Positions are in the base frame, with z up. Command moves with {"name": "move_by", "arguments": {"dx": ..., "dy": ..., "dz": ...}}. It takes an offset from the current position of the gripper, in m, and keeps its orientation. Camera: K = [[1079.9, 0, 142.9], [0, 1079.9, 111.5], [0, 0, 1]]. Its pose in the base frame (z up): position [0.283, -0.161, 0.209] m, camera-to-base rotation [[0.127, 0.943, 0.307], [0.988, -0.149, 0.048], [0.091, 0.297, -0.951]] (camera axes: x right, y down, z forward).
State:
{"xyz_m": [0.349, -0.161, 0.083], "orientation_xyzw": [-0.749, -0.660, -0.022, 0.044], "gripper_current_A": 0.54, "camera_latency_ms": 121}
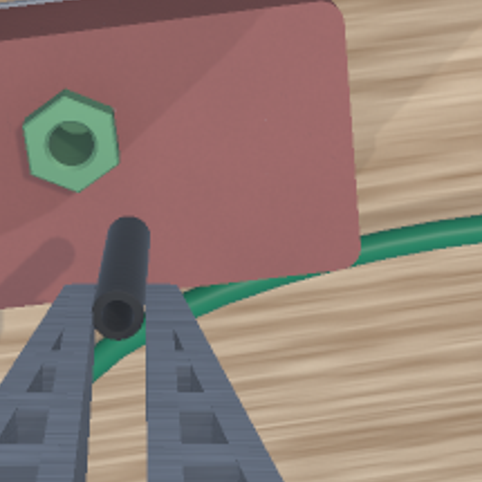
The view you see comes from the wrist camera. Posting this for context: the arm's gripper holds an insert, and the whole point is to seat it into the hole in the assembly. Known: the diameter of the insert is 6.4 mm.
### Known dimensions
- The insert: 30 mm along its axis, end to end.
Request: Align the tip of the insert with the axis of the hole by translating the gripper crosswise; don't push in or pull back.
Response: {"name": "move_by", "arguments": {"dx": -0.006, "dy": -0.009, "dz": -0.001}}

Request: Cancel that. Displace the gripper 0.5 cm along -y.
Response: {"name": "move_by", "arguments": {"dx": 0.000, "dy": -0.005, "dz": 0.000}}
